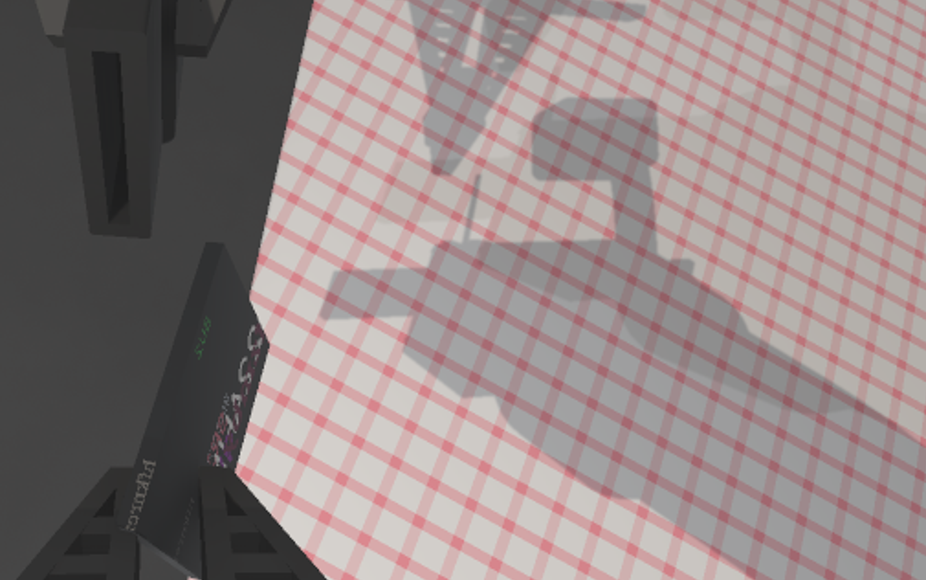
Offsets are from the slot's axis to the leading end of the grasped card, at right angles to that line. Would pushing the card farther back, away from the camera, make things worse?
Yes
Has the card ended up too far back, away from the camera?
Yes
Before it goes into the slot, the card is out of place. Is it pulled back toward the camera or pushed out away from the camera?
Pushed out
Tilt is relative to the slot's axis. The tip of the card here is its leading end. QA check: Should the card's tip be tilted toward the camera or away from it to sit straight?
The tip should be tilted 6° away from the camera.
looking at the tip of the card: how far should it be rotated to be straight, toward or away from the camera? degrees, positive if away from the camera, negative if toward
+6°
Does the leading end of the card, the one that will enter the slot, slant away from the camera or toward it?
toward
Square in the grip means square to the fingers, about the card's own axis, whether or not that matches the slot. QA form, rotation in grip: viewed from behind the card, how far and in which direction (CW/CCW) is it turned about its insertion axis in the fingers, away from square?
19° CCW
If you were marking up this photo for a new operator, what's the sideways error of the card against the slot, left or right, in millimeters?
Right, 15.5 mm
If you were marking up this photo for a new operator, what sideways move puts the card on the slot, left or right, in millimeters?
Left, 15.5 mm
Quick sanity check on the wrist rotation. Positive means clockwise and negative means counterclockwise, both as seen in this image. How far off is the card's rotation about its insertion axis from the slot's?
-18°
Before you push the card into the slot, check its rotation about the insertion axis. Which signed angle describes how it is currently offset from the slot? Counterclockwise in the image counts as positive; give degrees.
+18°
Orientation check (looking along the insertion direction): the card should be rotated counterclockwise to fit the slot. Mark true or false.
False
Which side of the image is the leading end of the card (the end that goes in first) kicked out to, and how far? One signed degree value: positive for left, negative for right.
-11°
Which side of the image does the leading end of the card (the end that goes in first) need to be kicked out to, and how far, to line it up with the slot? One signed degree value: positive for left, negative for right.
11°
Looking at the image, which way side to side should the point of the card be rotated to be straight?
Left
